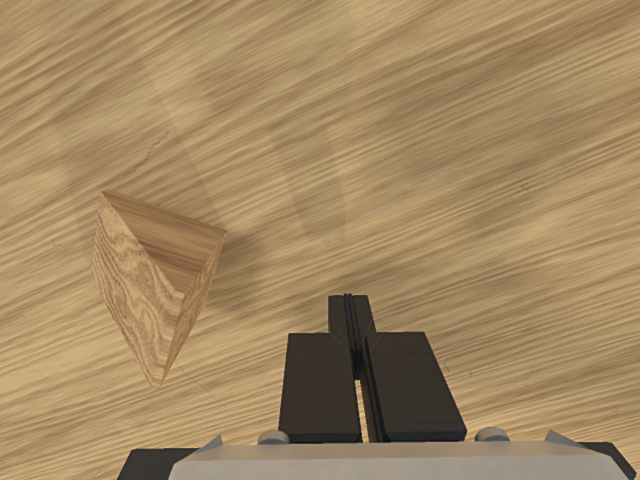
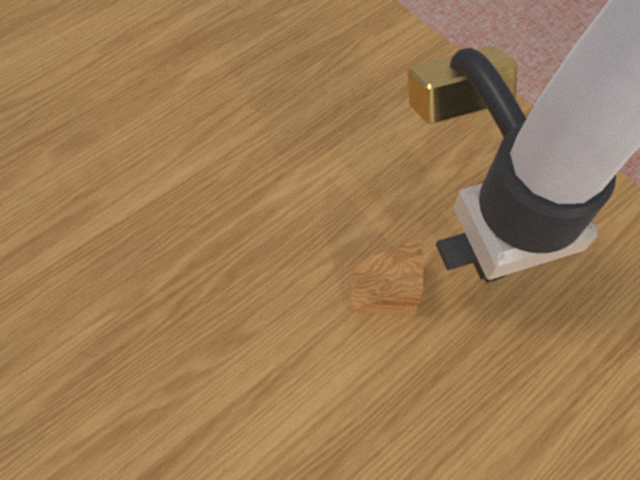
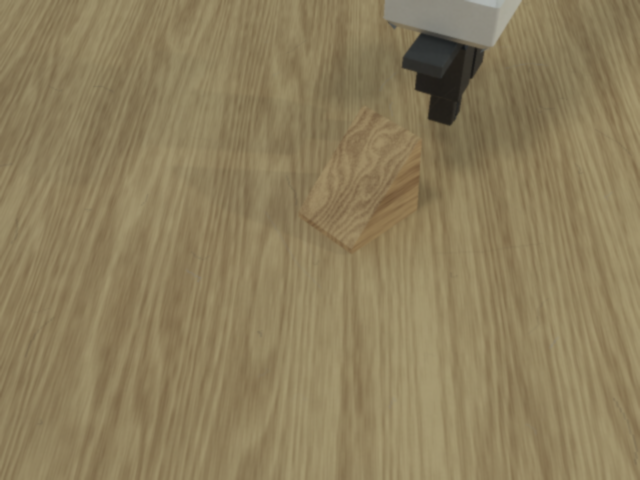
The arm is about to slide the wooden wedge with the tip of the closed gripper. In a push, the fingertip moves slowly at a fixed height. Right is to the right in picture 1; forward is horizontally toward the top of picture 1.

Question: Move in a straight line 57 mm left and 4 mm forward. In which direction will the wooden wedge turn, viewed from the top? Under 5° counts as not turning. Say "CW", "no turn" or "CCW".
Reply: CW
